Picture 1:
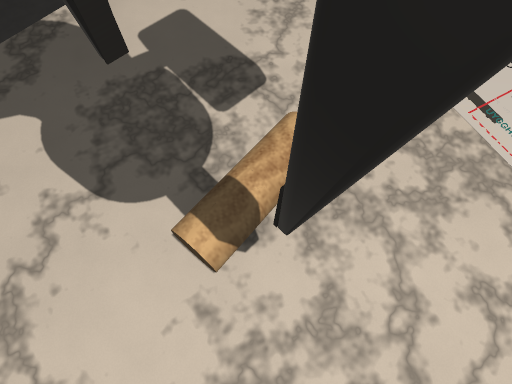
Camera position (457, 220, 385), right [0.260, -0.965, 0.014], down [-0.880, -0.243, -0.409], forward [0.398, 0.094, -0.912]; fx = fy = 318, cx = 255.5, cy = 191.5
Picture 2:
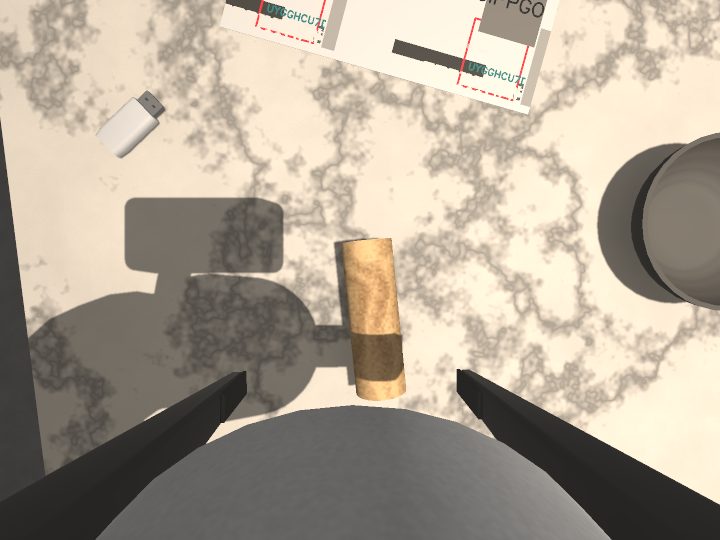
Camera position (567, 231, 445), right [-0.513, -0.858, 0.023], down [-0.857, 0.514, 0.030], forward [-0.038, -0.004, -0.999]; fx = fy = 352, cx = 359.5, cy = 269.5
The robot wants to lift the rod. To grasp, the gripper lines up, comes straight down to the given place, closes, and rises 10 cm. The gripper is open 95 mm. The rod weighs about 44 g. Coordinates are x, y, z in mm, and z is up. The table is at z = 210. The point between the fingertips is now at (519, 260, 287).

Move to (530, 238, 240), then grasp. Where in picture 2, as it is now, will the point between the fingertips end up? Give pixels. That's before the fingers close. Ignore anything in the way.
(373, 318)

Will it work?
No

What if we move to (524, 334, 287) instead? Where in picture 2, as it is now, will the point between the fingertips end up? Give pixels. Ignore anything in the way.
(205, 455)

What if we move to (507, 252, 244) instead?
(375, 366)

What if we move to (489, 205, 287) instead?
(487, 375)
